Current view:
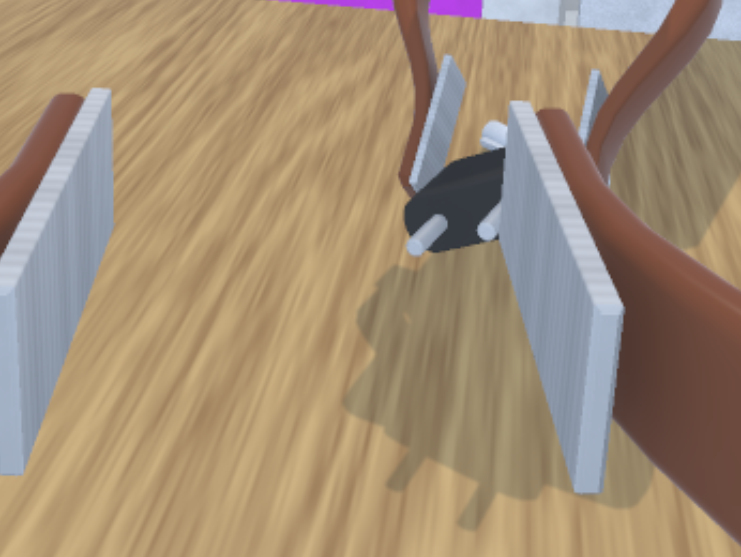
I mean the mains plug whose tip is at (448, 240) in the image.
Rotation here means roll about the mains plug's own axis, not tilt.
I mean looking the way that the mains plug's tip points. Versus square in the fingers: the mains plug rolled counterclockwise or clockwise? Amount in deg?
22° clockwise
